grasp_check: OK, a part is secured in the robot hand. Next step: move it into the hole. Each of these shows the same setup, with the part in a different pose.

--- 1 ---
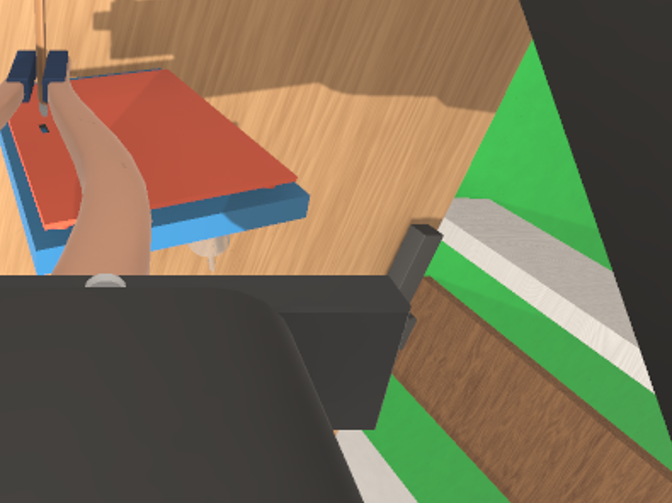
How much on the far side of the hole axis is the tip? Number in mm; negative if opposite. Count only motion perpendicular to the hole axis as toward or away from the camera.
0.2
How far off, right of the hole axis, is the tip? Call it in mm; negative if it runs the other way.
0.0
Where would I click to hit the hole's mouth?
(43, 128)

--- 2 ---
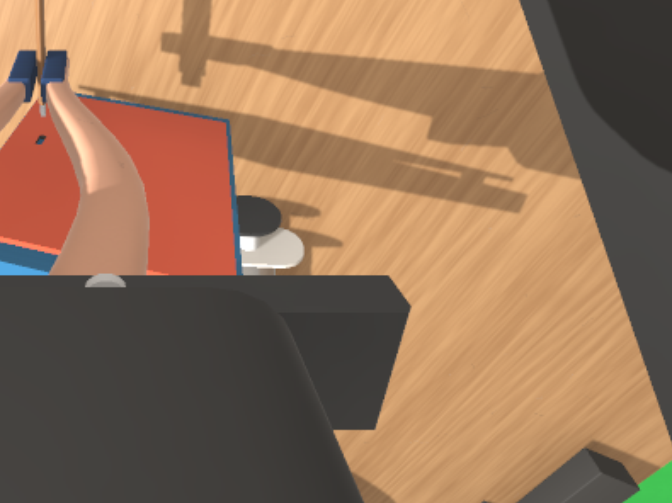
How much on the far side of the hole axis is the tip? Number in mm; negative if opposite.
-0.1
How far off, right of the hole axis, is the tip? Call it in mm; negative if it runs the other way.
0.3
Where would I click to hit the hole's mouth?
(40, 139)

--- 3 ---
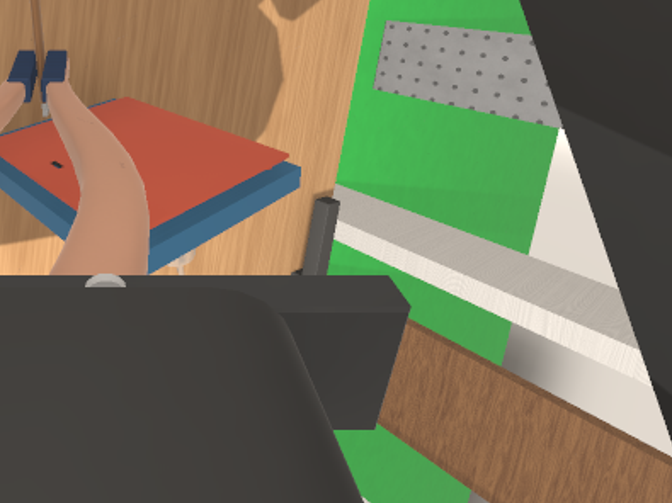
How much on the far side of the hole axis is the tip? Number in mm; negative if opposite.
-5.2
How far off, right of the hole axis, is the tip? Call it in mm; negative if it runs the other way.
-1.9
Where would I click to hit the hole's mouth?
(56, 164)
